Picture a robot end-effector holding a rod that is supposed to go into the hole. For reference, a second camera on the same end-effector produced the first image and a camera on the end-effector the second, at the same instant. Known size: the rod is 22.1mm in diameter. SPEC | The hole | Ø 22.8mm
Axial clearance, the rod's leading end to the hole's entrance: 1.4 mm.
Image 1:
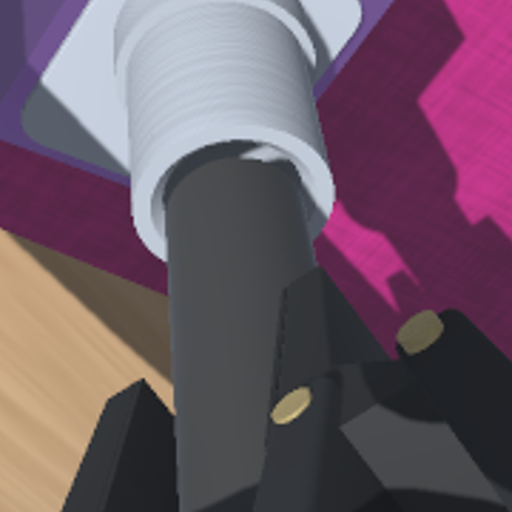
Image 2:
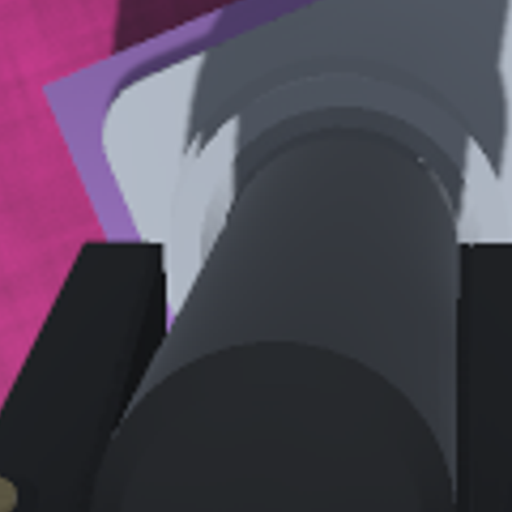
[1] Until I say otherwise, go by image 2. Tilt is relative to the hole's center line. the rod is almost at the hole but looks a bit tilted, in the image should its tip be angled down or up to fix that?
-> its tip should be angled down.
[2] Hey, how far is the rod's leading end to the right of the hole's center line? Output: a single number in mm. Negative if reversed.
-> 0.0
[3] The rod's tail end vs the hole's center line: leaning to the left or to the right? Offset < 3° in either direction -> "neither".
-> Left
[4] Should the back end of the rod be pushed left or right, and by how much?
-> Right, 4°
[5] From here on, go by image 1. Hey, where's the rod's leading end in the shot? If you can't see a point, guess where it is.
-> (234, 209)
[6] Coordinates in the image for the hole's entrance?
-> (234, 204)
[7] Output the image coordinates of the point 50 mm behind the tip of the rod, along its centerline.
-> (263, 429)
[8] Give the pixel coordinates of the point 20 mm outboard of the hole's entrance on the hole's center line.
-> (246, 293)
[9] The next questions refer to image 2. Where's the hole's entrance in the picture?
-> (341, 247)
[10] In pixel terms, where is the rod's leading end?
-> (341, 251)
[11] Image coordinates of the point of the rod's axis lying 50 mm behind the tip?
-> (306, 390)
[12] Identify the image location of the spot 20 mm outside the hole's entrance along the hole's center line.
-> (344, 265)
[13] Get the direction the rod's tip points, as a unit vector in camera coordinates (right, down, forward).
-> [-0.04, 0.00, 1.00]
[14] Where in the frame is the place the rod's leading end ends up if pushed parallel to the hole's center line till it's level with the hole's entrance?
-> (341, 249)
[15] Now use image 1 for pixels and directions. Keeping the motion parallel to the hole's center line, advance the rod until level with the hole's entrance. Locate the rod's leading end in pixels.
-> (233, 203)
